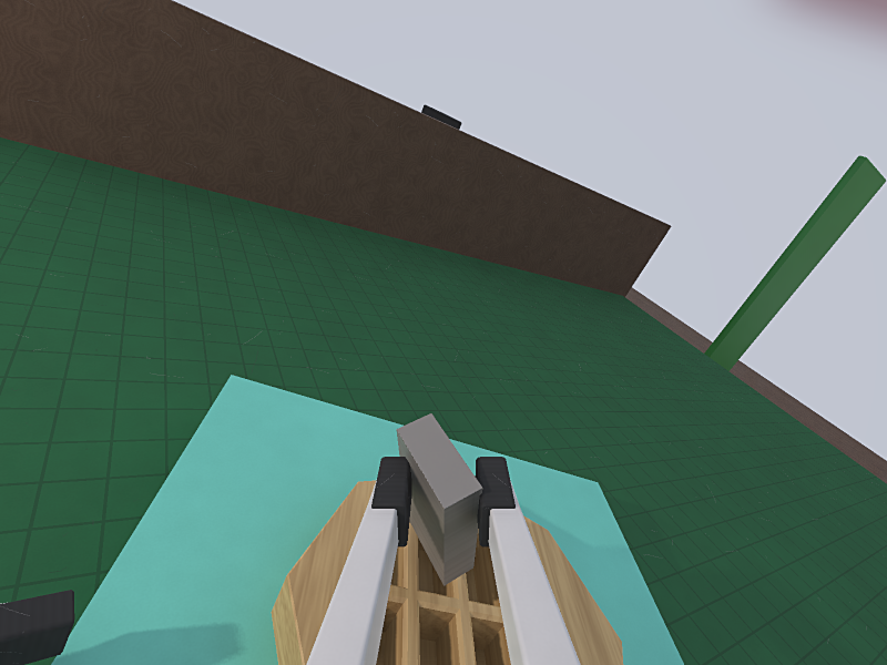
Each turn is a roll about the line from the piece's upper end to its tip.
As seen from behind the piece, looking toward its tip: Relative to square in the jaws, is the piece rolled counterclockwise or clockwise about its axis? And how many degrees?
29.9° counterclockwise
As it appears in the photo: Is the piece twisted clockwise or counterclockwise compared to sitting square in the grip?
Counterclockwise
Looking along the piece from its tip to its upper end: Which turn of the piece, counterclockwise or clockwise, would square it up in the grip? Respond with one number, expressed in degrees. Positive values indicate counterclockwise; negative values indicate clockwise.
29.9
